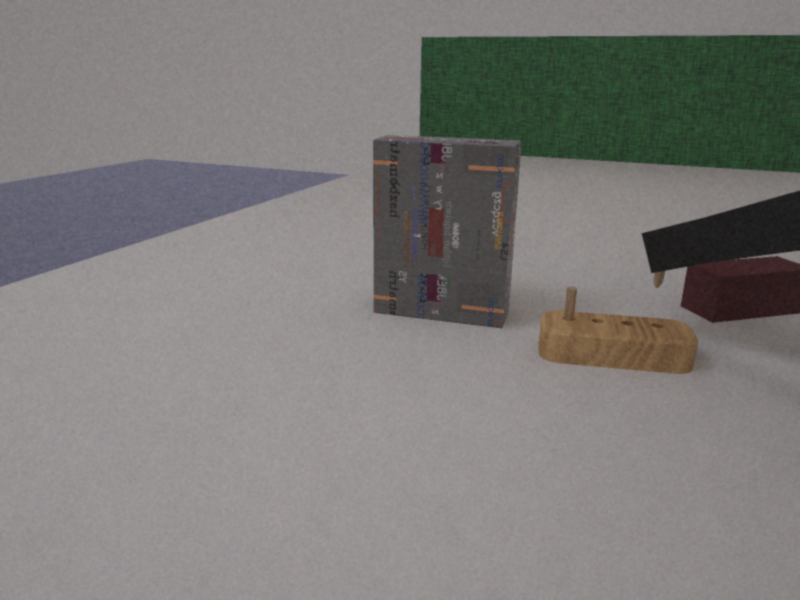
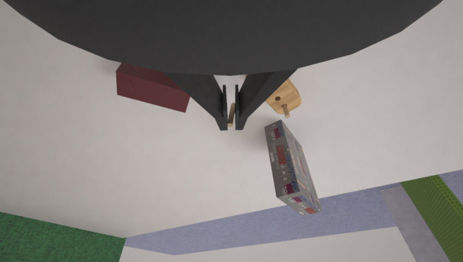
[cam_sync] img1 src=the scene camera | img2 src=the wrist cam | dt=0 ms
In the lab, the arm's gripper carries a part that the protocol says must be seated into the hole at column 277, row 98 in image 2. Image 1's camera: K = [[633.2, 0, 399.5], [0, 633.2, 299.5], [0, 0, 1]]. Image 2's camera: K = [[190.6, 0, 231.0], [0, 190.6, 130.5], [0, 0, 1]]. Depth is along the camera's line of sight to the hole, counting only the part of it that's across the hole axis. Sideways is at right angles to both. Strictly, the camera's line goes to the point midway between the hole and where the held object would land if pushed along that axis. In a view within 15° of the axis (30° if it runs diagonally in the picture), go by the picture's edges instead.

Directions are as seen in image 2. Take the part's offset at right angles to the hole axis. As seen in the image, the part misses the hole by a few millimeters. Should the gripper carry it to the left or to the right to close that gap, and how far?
To the right, 39.1 mm

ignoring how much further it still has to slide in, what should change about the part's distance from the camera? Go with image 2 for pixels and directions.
make it farther

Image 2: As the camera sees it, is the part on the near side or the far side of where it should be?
the near side

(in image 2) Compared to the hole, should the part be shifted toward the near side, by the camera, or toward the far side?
Toward the far side, 10.2 mm.

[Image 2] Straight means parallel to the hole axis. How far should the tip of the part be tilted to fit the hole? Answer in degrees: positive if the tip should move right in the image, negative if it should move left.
-8°
